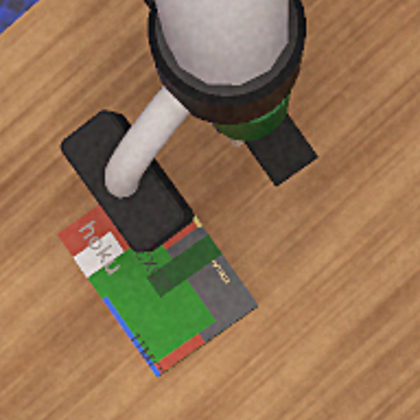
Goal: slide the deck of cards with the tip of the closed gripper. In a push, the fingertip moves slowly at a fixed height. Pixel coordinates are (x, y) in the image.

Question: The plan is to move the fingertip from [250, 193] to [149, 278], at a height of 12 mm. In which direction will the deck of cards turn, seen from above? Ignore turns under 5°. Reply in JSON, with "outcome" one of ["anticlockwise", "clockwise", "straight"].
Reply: {"outcome": "straight"}
